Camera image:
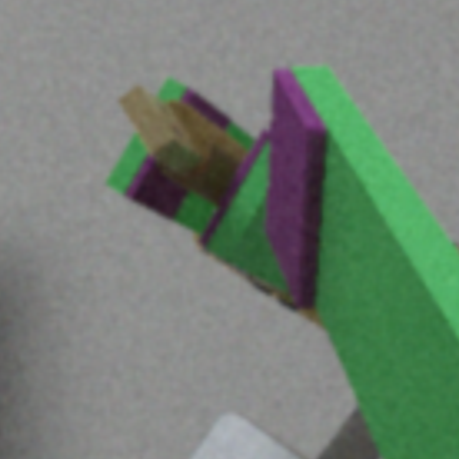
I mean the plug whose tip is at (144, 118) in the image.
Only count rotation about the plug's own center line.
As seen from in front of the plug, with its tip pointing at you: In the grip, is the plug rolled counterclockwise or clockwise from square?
clockwise
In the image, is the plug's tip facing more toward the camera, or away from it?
toward
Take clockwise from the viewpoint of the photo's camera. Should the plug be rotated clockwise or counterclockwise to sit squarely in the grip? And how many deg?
25° counterclockwise
